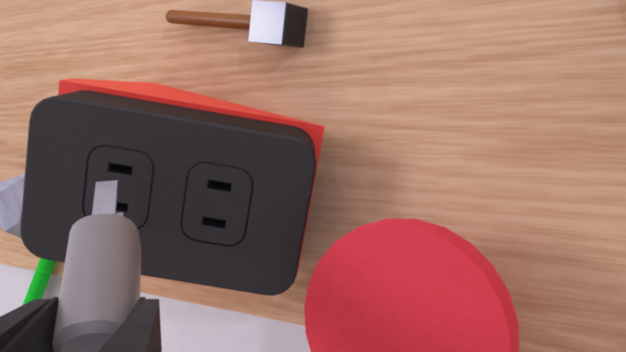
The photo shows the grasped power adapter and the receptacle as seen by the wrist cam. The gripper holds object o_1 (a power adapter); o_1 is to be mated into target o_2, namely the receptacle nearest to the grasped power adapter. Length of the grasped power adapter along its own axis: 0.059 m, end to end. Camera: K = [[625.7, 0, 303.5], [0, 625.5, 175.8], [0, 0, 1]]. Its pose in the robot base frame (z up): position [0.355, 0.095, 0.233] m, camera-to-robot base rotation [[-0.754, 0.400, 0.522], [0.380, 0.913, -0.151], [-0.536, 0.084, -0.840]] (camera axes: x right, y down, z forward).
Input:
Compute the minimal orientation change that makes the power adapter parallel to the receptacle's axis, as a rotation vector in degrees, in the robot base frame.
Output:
[25, 0, 13]
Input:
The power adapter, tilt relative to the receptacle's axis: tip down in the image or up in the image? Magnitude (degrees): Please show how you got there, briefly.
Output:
Tip at [110, 198]
50 mm back along its center line: [99, 327]
If it were straight, that would be at [44, 251]
The difference has a component of 85.1 px down in the image
At about 3.98 px/mm, that's 85.1 / 3.98 = 21.4 mm
Its rear end leans asin(21.4 / 50) = 25° that way, so its tip points up in the image
Answer: 25° up
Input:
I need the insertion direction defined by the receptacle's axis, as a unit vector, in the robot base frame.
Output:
[0.43, -0.34, -0.84]
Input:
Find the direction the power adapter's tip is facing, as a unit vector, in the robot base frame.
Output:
[0.30, -0.74, -0.60]
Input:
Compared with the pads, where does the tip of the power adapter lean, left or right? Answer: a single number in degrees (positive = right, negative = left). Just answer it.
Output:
-11
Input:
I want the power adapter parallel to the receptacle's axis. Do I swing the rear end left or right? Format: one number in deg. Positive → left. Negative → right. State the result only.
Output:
11
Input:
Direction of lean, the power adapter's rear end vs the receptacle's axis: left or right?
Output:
right
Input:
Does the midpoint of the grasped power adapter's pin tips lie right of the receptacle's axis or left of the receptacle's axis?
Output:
right
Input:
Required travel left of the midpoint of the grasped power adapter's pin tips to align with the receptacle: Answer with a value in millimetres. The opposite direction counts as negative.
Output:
1.3
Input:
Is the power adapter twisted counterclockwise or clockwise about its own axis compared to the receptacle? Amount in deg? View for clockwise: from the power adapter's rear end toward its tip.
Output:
10° counterclockwise
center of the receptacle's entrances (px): [118, 188]
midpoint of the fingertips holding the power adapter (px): [101, 322]
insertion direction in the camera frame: [0.00, -0.21, 0.98]
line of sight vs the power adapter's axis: 39°
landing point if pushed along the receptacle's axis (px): [122, 189]
